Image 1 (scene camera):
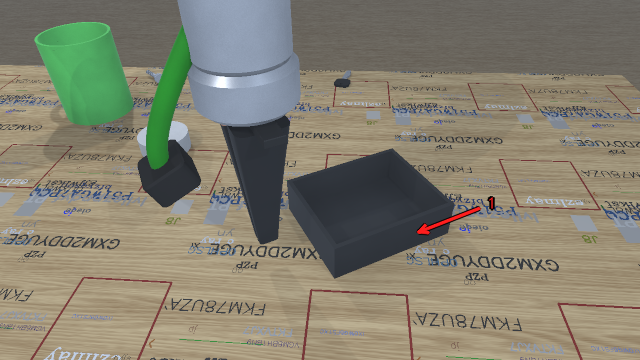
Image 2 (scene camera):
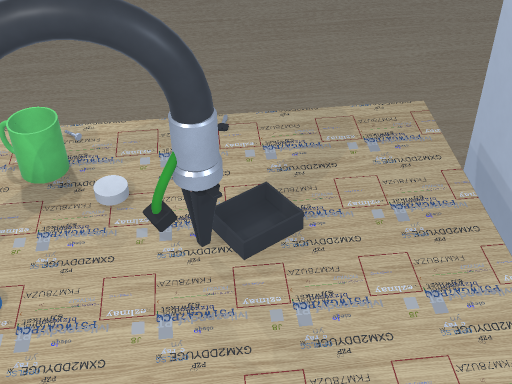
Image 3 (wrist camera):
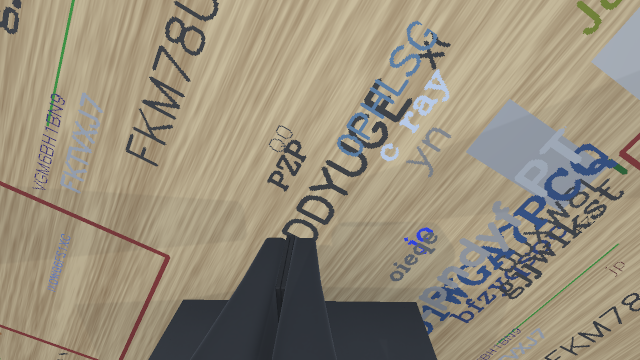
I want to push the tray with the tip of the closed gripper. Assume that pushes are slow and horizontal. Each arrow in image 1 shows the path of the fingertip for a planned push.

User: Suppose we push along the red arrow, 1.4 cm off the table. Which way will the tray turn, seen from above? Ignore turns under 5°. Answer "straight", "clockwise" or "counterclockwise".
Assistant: clockwise

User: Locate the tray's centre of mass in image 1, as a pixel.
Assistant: (366, 210)
